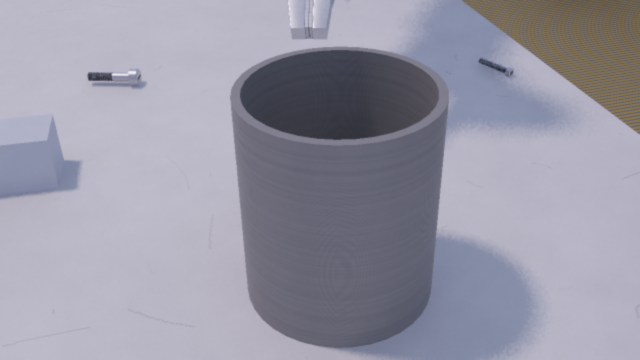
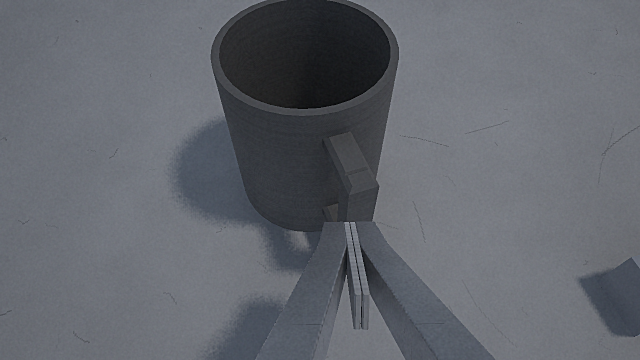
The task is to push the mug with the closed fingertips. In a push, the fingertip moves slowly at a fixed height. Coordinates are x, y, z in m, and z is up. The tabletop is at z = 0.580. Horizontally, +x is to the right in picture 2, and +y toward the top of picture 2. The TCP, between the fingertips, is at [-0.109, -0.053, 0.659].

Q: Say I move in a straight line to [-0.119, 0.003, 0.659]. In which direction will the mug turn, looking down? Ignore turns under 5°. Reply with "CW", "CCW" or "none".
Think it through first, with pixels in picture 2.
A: The push goes from [349, 235] to [320, 112].
In picture 2, it goes mostly up.
The center of mass is at [311, 138]. Projected to the push's height, it's at [310, 78].
The push's line passes through the center of mass.
Pushing up, through the center of mass, slides it with almost no turn.
Answer: none

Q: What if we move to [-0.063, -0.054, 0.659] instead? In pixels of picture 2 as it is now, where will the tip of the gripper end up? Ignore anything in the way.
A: [487, 237]

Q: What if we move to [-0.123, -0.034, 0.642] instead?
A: [308, 213]

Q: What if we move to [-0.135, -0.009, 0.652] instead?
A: [278, 147]

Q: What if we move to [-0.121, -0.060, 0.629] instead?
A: [313, 289]

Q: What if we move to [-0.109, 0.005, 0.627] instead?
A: [340, 157]

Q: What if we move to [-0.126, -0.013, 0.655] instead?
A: [300, 150]

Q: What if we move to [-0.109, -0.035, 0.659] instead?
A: [347, 191]

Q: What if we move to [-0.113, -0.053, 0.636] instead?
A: [335, 263]
